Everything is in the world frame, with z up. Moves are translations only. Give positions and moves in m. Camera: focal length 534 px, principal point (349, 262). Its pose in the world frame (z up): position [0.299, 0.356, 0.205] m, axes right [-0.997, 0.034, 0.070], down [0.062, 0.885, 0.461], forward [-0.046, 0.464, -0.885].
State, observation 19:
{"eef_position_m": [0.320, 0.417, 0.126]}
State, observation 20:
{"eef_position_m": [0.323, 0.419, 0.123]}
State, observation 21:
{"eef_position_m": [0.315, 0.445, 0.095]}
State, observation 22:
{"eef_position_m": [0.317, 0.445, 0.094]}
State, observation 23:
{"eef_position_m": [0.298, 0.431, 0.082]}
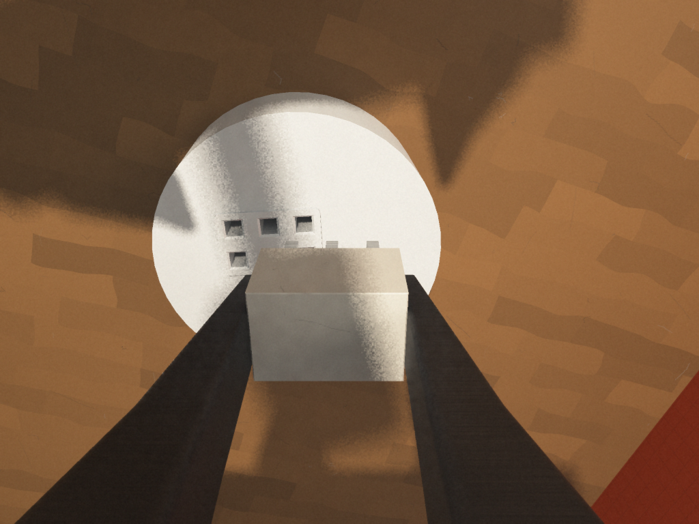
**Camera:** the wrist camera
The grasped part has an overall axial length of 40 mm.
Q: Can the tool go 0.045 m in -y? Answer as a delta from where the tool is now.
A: [0.000, -0.045, 0.000]
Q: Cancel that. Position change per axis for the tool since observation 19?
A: [-0.022, 0.014, -0.044]
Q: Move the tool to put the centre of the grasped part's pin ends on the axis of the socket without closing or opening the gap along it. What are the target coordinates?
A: [0.319, 0.435, 0.082]
